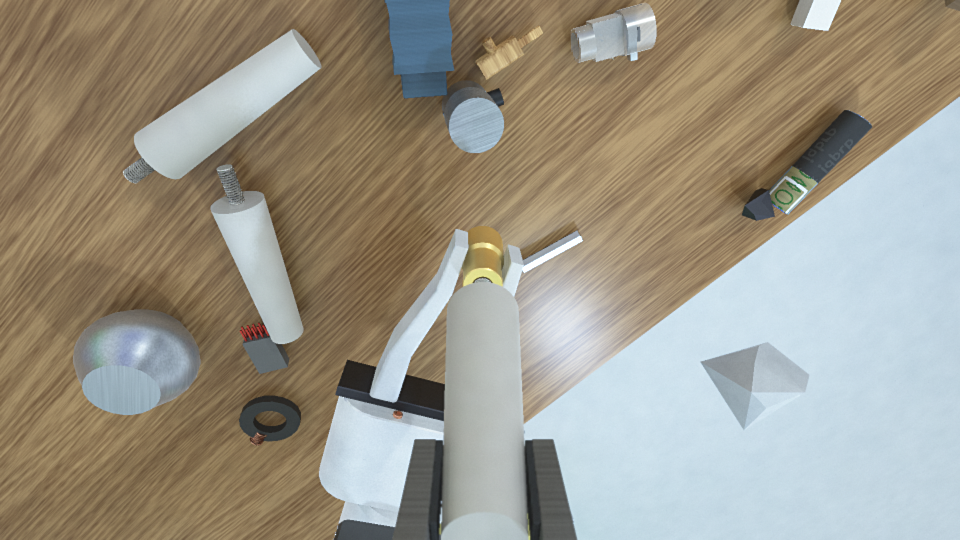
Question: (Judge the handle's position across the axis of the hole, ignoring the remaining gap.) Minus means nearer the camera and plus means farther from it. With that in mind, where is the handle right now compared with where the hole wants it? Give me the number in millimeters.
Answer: -10.3 mm
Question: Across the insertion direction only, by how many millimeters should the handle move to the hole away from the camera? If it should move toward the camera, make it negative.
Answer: +10.3 mm
